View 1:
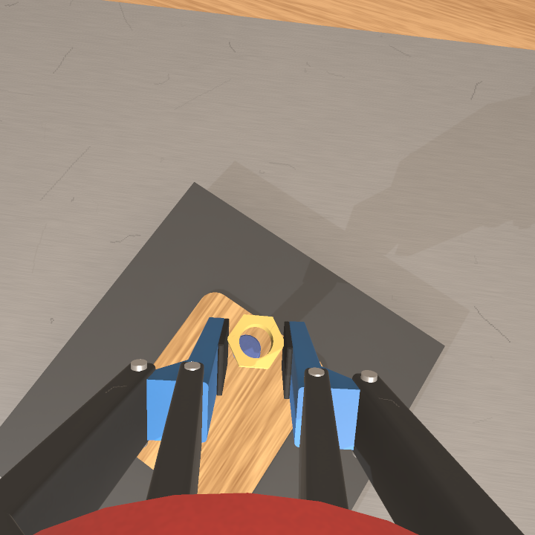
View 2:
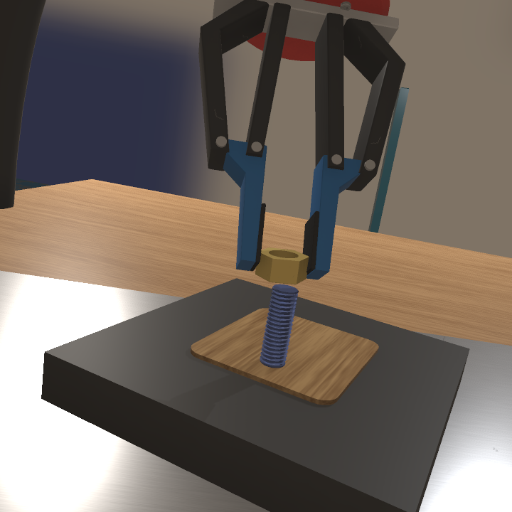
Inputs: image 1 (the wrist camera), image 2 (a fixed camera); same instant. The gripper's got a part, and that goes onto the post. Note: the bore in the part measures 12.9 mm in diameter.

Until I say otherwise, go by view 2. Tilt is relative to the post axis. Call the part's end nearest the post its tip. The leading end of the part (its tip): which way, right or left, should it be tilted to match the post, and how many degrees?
Left, 2°

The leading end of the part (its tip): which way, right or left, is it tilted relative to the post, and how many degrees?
Right, 2°

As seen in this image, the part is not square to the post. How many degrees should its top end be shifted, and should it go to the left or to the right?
2 degrees, to the right

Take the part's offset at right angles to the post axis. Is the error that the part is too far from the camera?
No

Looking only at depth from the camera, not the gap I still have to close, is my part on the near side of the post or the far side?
It's on the near side.

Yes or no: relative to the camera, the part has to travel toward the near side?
No

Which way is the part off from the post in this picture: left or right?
left
